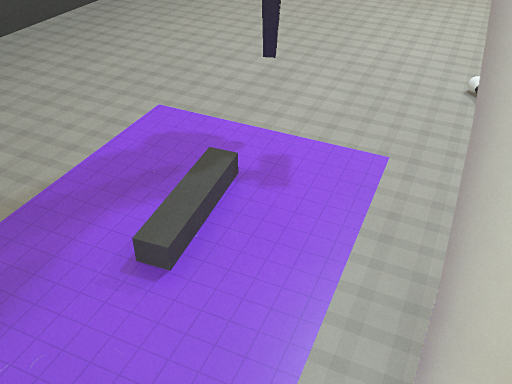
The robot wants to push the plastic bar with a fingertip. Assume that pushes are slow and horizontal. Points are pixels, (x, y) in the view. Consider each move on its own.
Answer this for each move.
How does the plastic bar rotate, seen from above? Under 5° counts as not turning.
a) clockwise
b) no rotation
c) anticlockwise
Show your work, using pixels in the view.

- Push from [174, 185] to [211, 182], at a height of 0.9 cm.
Center of mass: [192, 201]
Looking along the push, its line passes 3.7 cm left of the center of mass.
Pushing on the left turns it clockwise.
Answer: a

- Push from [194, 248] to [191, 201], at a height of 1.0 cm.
Center of mass: [192, 201]
Looking along the push, its line passes 0.1 cm left of the center of mass.
The fingertip meets that side 62° from head-on, so it slides along it, and the force ends up left of the center of mass.
That turns it clockwise.
Answer: a

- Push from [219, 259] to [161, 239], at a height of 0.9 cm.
Center of mass: [192, 201]
Looking along the push, its line passes 5.6 cm left of the center of mass.
Pushing on the left turns it clockwise.
Answer: a
